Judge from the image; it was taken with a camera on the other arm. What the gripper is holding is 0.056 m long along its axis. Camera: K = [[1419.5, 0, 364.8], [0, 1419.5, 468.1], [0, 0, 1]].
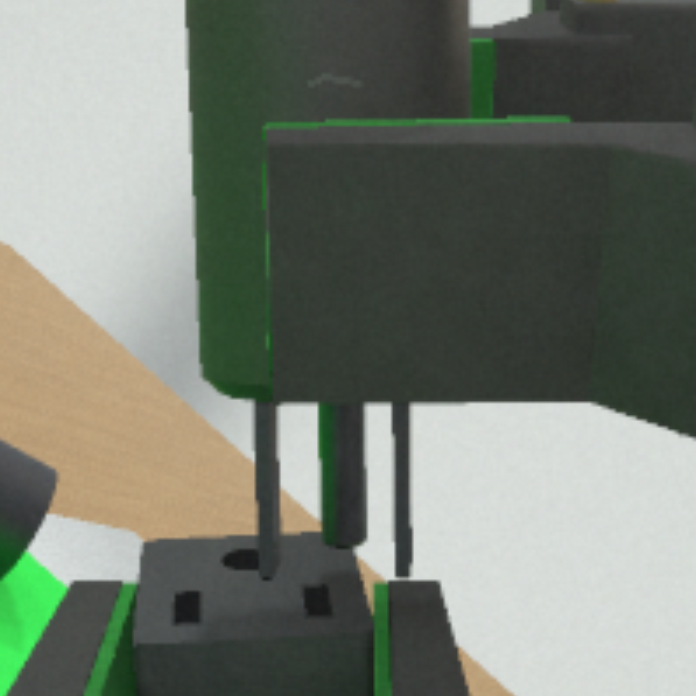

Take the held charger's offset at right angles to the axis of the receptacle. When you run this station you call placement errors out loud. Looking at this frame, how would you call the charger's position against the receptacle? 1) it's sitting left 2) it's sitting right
2

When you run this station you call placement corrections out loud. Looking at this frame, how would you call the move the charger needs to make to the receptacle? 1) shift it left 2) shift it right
1

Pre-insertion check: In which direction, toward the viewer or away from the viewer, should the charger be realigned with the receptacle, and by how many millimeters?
Away from the viewer, 3 mm

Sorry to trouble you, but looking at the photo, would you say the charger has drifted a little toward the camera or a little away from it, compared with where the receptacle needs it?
toward

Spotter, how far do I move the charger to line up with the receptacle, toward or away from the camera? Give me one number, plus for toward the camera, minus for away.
-3 mm

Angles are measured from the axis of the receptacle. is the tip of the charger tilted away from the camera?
no

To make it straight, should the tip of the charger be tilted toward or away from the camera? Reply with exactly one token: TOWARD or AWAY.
AWAY
